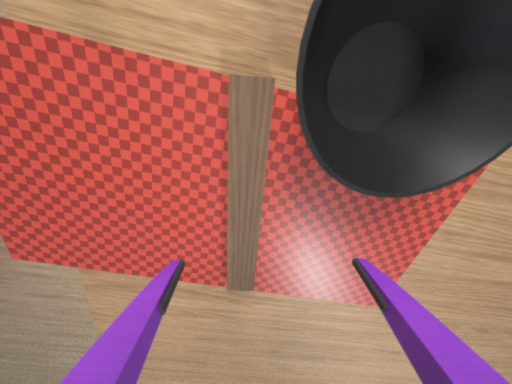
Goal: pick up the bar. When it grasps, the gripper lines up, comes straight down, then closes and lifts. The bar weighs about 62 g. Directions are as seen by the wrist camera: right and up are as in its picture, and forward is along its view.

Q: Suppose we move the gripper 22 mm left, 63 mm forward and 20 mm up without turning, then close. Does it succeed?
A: No

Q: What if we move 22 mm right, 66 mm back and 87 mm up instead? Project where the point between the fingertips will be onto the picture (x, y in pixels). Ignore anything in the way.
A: (370, 28)

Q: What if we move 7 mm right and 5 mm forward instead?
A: (279, 258)

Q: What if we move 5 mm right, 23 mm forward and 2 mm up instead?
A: (273, 247)

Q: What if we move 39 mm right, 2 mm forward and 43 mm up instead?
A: (330, 191)
